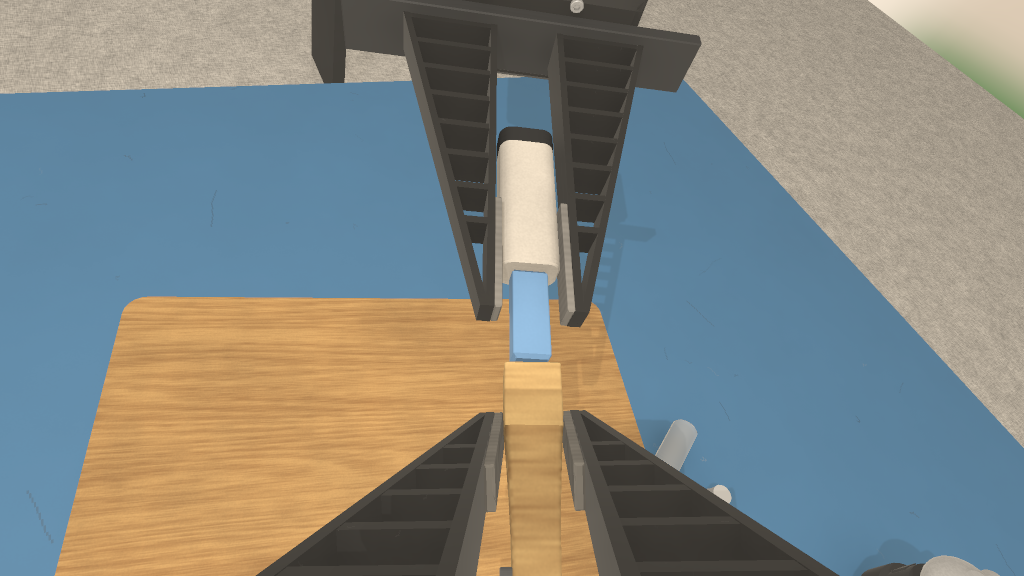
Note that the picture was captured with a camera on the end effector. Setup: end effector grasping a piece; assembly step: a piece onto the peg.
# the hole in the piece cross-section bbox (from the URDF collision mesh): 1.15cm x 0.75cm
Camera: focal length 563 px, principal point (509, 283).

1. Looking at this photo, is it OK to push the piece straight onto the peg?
Not yet. Twist the piece 7° clockwise, as seen from its back end. Then slide it straight on.
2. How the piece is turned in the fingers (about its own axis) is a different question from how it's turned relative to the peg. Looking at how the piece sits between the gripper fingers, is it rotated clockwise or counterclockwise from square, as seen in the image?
Clockwise
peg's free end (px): (530, 362)
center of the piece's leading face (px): (531, 369)
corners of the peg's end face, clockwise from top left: (515, 357), (549, 359), (544, 366), (512, 364)
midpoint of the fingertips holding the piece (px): (532, 429)
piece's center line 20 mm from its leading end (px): (533, 443)
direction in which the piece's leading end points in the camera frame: [0.00, -0.86, 0.51]
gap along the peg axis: 0.21 cm
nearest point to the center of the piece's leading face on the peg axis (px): (530, 369)
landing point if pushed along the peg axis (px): (531, 361)
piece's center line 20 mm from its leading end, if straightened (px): (533, 443)
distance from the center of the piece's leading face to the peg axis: 0.01 cm
